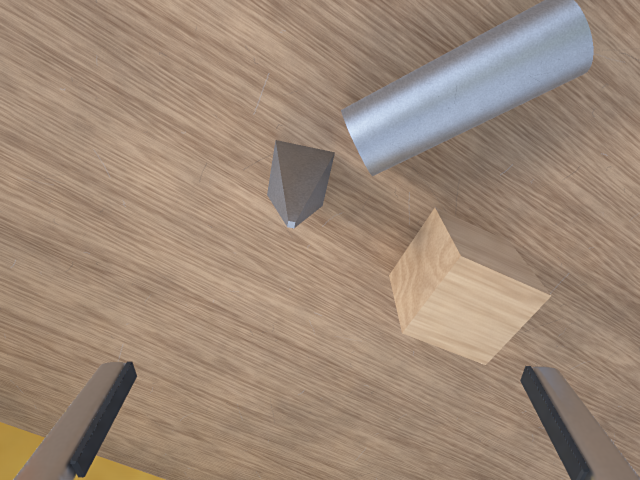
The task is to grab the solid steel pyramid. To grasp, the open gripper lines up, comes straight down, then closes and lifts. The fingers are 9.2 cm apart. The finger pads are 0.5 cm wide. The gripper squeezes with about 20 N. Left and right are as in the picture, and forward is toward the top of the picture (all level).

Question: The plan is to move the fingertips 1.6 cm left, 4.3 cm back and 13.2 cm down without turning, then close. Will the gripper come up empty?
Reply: Yes.
